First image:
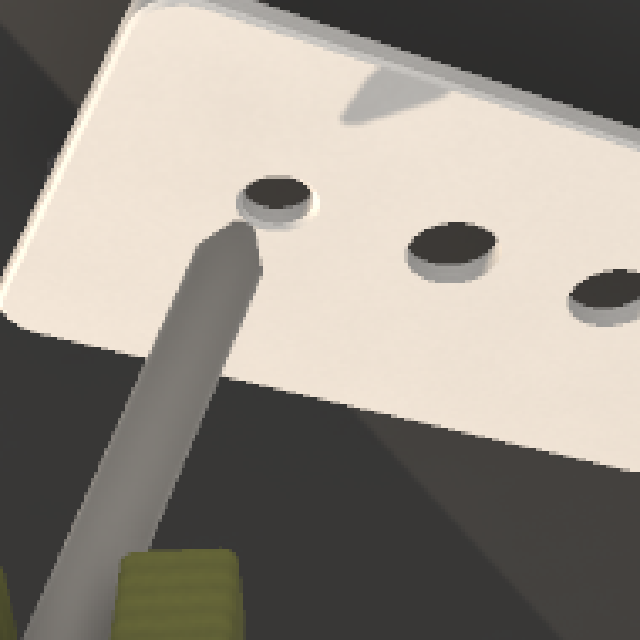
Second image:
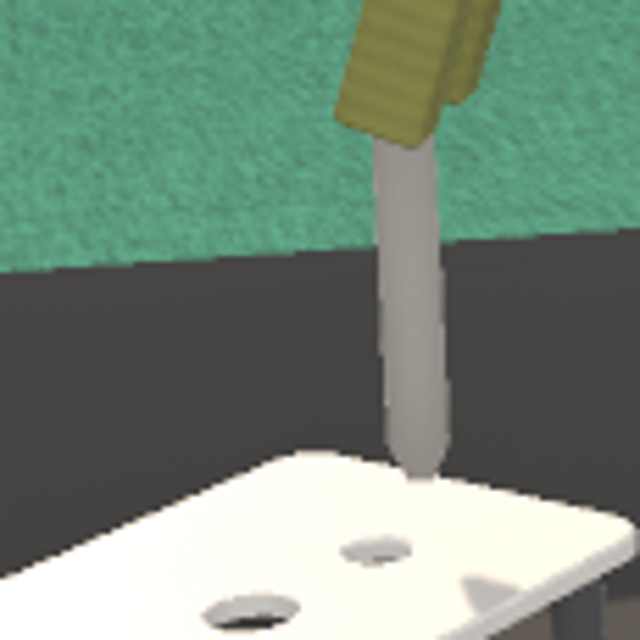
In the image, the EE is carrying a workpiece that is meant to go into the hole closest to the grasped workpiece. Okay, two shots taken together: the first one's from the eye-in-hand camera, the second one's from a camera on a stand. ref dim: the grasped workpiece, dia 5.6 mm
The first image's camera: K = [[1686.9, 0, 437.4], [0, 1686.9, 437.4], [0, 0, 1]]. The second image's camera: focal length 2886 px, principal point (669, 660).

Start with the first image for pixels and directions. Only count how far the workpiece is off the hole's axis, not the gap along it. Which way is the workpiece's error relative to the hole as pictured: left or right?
Left
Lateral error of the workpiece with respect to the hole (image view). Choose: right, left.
Left
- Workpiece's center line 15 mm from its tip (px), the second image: (411, 314)
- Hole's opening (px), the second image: (378, 549)
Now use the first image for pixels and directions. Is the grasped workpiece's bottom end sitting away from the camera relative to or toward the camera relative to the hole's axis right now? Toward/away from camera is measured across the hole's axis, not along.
Toward
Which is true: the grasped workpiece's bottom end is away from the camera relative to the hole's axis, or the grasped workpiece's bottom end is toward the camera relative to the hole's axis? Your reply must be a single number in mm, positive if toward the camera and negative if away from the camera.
3.6
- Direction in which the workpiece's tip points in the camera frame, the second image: [0.05, 1.00, 0.07]
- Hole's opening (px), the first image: (277, 204)
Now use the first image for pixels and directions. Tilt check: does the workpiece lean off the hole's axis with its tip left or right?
Right
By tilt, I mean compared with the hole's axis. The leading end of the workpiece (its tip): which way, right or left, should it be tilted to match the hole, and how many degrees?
Left, 19°
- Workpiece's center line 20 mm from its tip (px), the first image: (153, 437)
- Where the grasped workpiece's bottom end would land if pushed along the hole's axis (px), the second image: (425, 539)
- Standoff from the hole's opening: 5.7 mm
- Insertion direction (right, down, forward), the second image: [0.05, 0.91, 0.40]
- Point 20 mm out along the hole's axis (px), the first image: (280, 402)
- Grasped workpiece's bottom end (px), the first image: (243, 229)
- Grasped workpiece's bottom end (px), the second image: (420, 481)
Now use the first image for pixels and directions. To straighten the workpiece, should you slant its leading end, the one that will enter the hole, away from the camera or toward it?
away
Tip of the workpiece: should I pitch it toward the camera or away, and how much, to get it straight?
Away, 5°
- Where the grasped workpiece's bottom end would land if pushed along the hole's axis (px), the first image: (243, 175)
